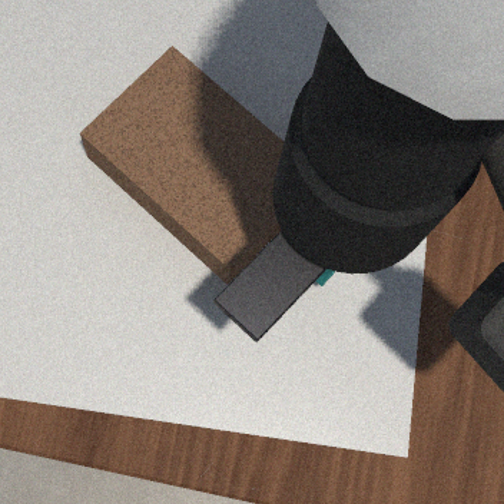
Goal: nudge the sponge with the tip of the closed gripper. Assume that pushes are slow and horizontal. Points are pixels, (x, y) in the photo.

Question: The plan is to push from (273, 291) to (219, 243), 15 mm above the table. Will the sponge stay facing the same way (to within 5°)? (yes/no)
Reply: no
